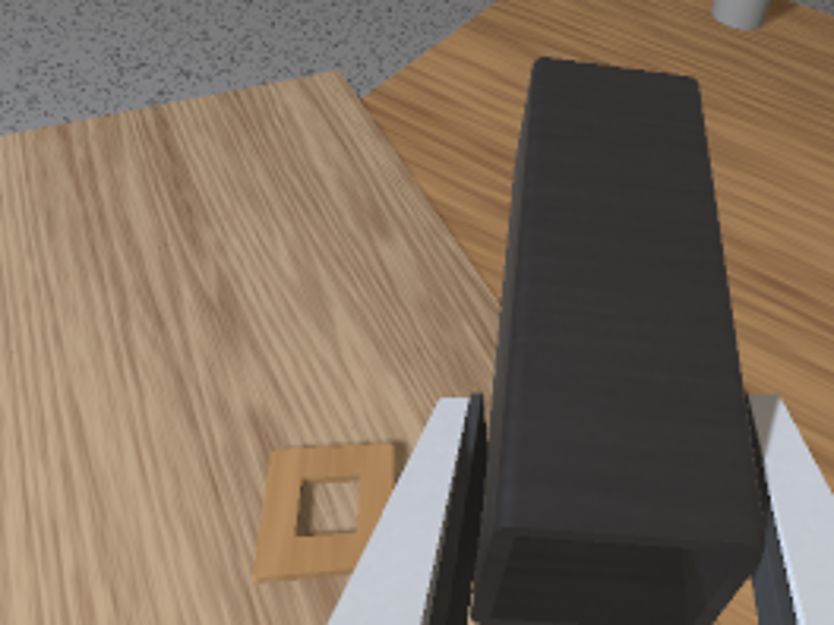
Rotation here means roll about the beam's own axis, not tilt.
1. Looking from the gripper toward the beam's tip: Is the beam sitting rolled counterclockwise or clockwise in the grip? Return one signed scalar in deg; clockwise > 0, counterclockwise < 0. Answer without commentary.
11
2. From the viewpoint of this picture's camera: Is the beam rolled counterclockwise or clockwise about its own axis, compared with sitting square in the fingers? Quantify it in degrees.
Clockwise, 11°
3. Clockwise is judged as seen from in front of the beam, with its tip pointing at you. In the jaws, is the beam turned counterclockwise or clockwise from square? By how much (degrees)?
Counterclockwise, 11°
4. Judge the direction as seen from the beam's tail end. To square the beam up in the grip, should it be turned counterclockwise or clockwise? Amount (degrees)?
Counterclockwise, 11°
